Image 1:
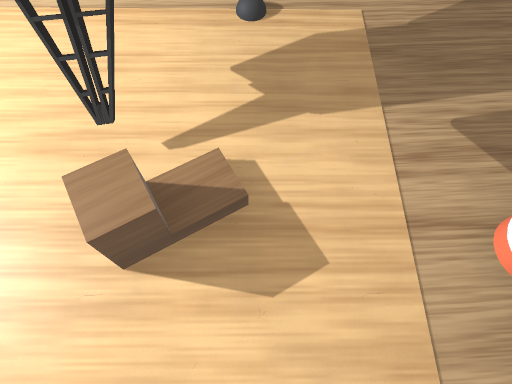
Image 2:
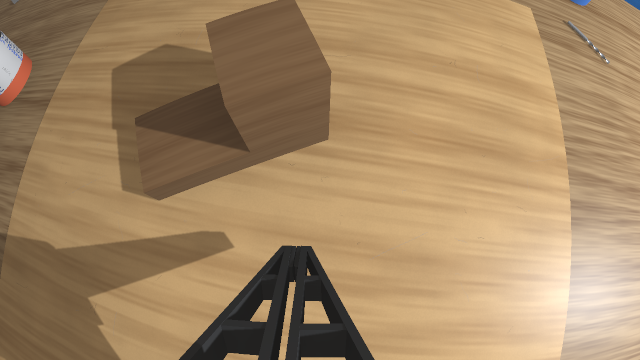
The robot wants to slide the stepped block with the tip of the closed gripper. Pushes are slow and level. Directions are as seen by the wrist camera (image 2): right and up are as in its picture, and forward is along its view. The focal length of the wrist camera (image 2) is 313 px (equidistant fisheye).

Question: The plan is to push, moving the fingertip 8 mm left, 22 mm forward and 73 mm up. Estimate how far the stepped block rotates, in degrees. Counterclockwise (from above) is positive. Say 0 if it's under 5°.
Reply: 24

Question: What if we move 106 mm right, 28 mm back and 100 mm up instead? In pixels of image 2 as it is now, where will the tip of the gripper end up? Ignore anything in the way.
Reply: [552, 9]
